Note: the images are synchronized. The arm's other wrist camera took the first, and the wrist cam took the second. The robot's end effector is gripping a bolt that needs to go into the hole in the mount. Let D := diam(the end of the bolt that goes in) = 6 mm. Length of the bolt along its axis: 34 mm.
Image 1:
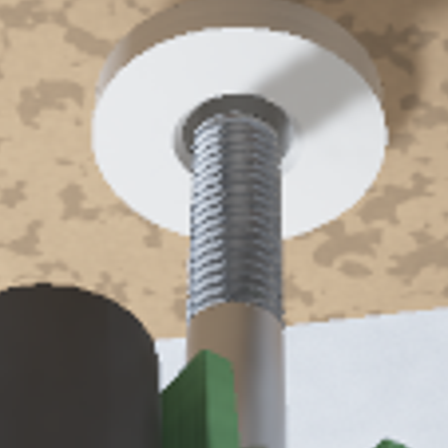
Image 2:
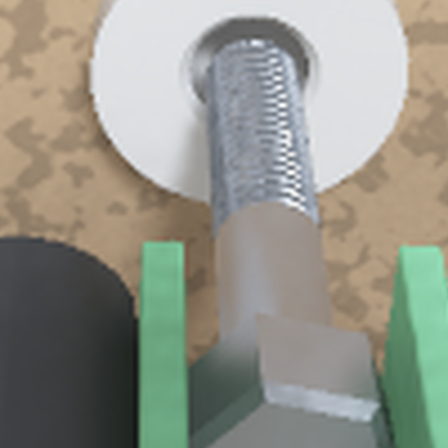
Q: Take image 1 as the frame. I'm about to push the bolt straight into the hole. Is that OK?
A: Yes. It's lined up and straight, so guide it straight in.
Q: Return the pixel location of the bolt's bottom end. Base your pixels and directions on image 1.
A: (236, 142)
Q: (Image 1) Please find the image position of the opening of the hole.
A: (237, 141)
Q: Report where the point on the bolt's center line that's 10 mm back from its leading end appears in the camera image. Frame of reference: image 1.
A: (235, 250)
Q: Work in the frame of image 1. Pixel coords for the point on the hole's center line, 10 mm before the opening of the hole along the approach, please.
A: (237, 248)
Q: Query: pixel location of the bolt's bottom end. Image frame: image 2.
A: (251, 77)
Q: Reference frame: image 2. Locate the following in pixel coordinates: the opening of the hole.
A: (249, 76)
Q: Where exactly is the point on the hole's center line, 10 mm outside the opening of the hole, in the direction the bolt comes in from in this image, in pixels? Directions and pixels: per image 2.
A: (259, 170)
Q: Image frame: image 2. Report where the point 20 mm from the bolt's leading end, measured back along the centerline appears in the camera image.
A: (272, 283)
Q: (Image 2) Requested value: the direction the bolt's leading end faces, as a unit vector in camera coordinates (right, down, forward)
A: [0.00, -0.43, 0.90]
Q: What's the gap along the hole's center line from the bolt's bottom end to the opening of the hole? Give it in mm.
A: 0 mm
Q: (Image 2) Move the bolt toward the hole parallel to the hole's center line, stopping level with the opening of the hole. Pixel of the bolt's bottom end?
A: (251, 76)
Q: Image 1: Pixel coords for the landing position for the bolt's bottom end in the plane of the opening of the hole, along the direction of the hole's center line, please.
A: (236, 141)
